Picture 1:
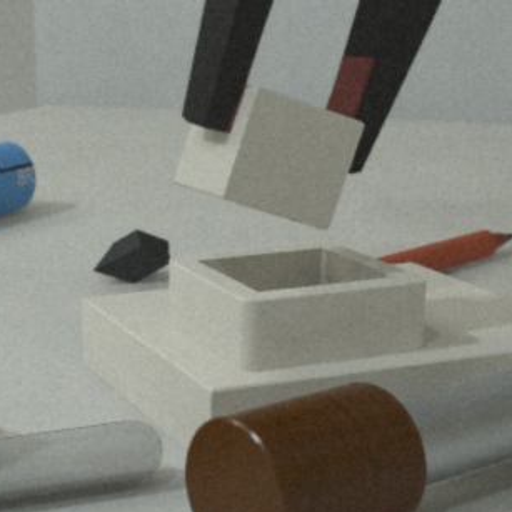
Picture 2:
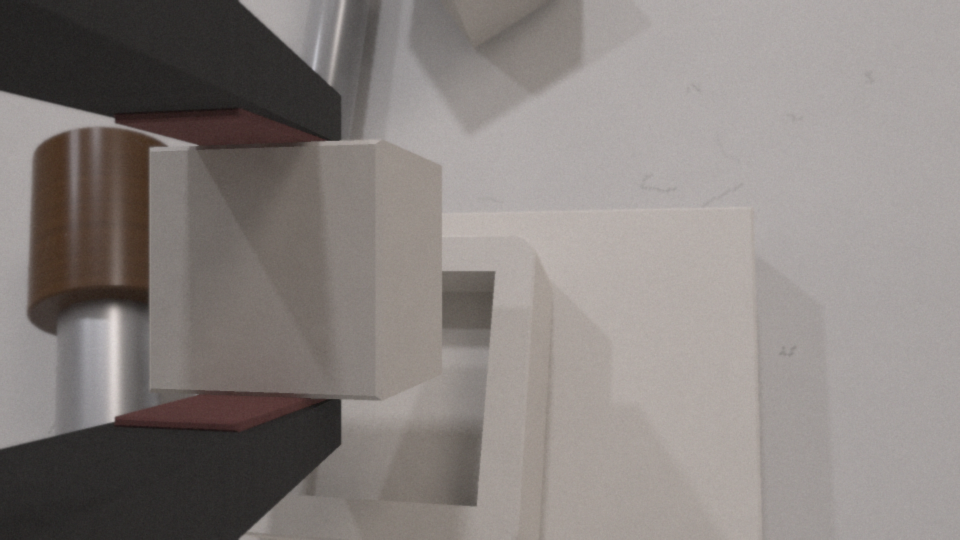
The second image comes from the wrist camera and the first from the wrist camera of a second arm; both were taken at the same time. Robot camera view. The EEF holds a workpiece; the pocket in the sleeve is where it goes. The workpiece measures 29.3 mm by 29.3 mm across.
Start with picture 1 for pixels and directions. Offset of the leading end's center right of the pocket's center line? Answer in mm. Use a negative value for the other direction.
-11.1
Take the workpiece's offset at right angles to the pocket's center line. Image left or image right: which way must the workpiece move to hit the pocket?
Image right
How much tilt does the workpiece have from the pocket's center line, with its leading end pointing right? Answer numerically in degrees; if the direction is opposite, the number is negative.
-17
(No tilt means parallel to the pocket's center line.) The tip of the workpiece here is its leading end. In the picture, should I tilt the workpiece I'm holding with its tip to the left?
No
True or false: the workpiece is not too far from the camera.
True
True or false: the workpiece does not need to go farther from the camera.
False
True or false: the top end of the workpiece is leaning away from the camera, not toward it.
True
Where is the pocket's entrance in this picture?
(292, 268)
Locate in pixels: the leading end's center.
(248, 207)
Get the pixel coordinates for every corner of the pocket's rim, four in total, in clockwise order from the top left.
(196, 260), (322, 247), (395, 276), (258, 292)
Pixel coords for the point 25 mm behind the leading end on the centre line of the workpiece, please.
(281, 106)
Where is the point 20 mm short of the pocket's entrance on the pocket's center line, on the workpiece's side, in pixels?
(294, 189)
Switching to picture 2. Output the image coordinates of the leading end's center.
(345, 269)
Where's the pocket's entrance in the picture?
(374, 380)
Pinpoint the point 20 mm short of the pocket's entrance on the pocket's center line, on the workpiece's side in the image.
(323, 346)
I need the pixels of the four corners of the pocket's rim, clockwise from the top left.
(286, 271), (495, 270), (476, 506), (249, 492)
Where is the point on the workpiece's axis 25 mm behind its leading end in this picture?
(265, 269)
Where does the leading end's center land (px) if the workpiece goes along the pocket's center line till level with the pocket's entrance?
(383, 305)
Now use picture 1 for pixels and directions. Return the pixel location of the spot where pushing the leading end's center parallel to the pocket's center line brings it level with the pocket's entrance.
(247, 273)
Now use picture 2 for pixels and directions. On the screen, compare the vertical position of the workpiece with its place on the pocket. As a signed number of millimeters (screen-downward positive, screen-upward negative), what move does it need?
+12.3 mm
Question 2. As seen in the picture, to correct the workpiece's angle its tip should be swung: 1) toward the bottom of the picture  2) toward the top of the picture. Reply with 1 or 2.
1
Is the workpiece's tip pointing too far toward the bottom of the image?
No
